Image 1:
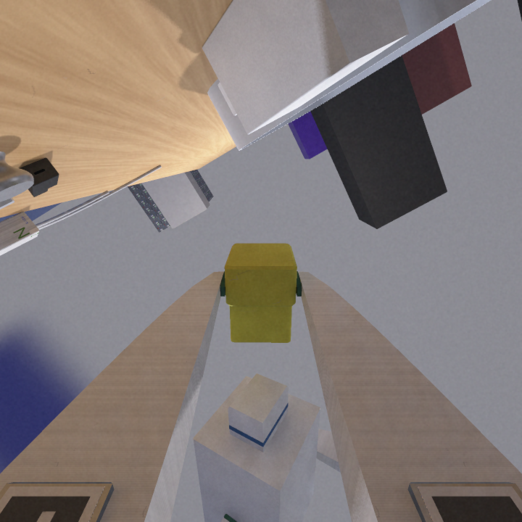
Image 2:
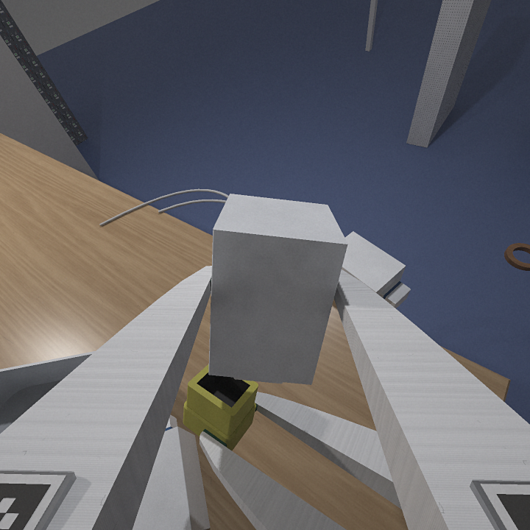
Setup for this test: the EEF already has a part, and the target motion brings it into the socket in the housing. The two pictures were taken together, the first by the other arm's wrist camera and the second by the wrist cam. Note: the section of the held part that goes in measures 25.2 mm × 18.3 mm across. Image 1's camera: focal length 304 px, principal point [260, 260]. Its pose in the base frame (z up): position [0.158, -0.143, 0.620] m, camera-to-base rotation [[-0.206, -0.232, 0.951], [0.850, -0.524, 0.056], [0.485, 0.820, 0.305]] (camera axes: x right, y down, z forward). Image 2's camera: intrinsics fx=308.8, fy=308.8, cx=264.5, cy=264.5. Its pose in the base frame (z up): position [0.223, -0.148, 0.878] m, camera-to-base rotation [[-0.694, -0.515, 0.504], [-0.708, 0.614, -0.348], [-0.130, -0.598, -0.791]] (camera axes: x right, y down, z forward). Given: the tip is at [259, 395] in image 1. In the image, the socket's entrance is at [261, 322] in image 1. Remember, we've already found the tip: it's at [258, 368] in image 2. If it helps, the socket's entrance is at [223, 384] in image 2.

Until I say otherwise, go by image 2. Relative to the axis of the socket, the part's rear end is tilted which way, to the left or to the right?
Left
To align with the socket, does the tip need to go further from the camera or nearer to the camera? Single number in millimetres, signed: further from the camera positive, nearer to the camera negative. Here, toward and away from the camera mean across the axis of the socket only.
8.5
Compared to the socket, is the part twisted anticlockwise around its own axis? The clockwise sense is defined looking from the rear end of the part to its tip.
Yes
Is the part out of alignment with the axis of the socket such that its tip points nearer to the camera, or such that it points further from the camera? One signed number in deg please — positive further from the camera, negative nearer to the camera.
-1
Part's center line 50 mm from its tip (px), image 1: [260, 466]
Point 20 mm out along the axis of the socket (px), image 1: [261, 356]
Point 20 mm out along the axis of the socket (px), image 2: [227, 360]
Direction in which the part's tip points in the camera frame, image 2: [-0.11, 0.88, 0.47]
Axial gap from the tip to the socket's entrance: 27.3 mm
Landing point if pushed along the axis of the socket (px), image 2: [251, 401]
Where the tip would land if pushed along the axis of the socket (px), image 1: [259, 346]
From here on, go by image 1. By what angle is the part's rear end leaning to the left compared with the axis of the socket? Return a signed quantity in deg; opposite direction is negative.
-1
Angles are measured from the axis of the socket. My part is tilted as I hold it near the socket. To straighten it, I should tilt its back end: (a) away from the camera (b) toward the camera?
b
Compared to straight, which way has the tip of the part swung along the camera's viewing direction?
Toward the camera
